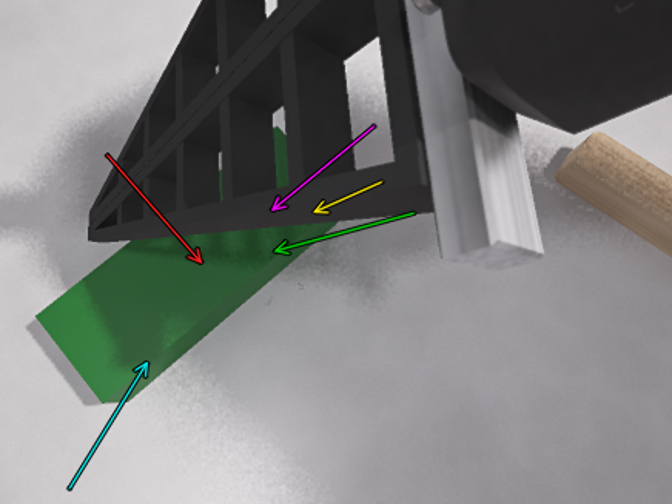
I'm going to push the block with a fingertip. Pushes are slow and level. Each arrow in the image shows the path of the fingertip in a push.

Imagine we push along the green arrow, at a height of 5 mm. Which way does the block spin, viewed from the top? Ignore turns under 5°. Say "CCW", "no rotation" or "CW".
CCW
